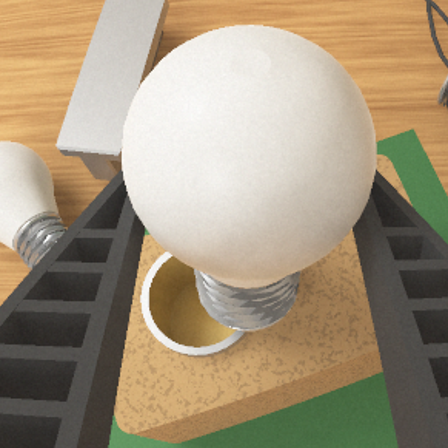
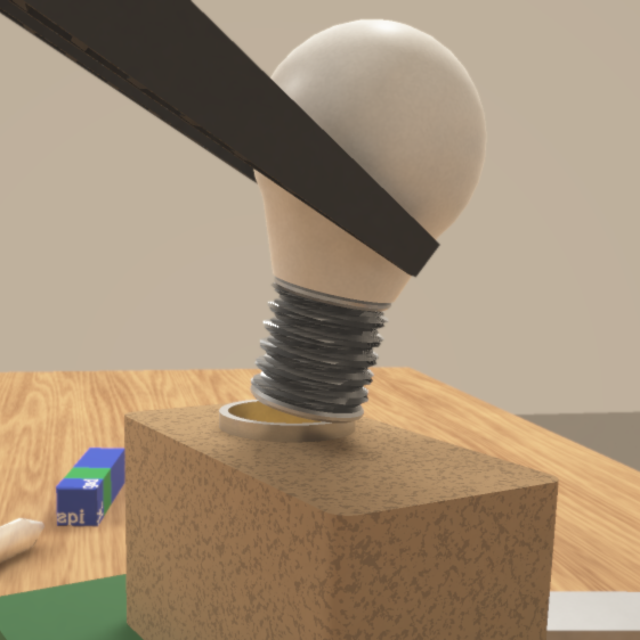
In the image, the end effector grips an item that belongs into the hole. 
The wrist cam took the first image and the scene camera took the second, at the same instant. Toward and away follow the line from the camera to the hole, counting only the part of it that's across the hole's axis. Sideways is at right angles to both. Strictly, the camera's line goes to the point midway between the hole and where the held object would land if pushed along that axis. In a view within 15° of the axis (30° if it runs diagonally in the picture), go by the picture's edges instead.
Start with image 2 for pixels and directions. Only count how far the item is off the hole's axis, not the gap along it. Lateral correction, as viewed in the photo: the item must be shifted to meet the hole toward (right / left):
Left
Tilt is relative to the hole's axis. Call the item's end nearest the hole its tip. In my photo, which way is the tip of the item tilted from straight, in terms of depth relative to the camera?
Away from the camera
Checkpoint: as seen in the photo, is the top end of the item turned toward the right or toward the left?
right
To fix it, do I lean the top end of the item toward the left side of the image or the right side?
Left side
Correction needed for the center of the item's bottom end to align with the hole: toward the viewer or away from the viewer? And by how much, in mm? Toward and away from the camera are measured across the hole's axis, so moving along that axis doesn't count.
13 mm away
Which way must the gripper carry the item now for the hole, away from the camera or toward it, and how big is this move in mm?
Away from the camera, 13 mm.
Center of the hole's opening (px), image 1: (198, 296)
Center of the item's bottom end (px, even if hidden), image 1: (247, 286)
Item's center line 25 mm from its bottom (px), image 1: (248, 236)
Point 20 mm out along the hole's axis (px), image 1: (183, 273)
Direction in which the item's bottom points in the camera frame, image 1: [-0.01, 0.58, 0.82]
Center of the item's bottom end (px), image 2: (306, 404)
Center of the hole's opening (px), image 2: (287, 411)
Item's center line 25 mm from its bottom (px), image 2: (332, 291)
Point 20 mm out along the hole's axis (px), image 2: (289, 324)
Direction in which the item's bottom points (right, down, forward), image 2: [-0.21, 0.94, 0.26]
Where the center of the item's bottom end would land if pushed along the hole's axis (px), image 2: (305, 423)
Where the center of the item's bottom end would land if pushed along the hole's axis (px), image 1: (249, 291)
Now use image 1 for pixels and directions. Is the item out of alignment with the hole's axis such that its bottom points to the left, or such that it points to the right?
Left
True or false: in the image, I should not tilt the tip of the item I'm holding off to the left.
True
